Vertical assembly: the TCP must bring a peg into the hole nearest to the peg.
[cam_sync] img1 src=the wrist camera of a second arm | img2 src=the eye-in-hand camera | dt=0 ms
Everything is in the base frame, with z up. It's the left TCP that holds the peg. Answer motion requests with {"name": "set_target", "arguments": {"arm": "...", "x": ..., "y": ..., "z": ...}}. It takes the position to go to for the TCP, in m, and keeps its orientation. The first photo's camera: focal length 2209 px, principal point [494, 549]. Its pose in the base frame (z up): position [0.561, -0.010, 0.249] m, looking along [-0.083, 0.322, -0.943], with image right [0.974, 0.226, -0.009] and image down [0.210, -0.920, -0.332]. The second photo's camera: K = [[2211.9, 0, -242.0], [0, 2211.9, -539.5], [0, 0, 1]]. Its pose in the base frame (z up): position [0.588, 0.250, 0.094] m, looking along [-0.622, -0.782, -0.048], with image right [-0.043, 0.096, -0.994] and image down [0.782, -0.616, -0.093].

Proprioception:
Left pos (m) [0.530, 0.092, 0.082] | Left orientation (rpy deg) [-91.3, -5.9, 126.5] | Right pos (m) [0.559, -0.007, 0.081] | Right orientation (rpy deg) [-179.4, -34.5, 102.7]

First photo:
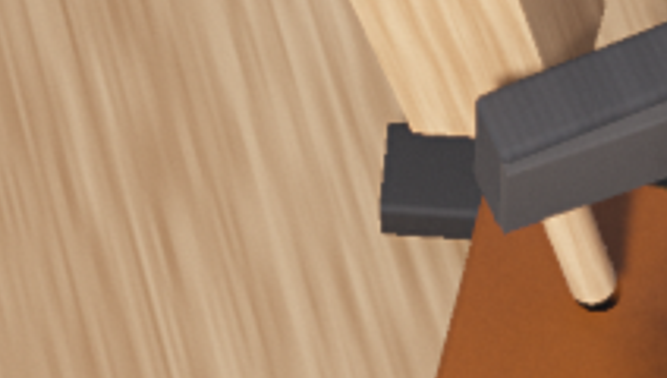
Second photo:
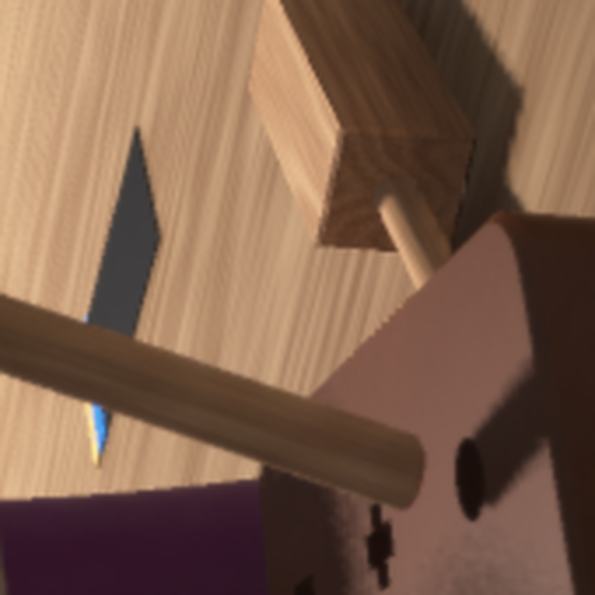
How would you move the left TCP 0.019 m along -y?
{"name": "set_target", "arguments": {"arm": "left", "x": 0.530, "y": 0.073, "z": 0.082}}
